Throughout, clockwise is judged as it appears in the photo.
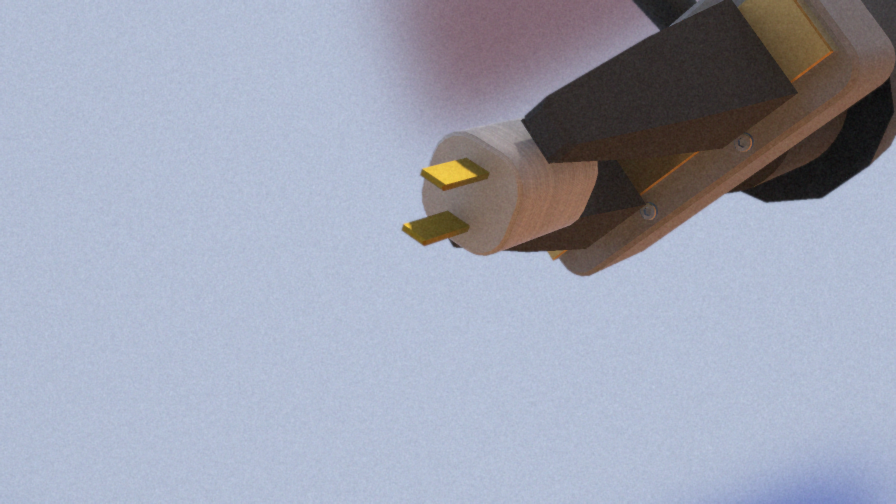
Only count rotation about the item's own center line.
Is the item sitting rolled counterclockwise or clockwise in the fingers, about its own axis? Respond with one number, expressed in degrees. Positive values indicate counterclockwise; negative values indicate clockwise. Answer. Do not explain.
27.1
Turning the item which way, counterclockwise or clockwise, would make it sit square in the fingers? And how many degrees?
clockwise, 27.1 degrees
